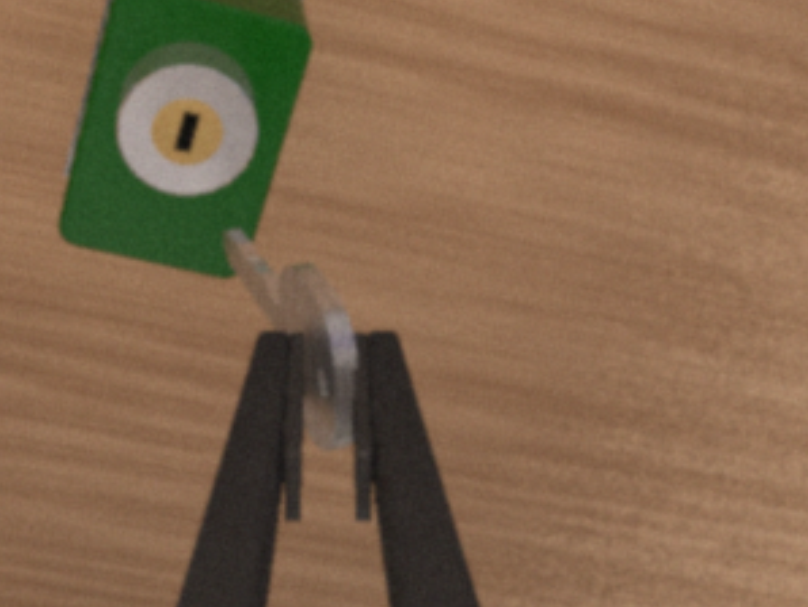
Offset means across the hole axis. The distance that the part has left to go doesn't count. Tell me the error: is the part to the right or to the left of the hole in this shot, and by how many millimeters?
To the right, 7.3 millimeters

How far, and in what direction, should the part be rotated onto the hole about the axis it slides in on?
17 degrees clockwise

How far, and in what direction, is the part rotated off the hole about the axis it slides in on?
17 degrees counterclockwise

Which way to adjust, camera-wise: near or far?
Near.

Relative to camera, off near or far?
Far

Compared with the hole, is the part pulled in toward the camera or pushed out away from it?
Pushed out

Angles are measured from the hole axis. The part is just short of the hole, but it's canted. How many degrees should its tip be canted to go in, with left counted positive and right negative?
-15°
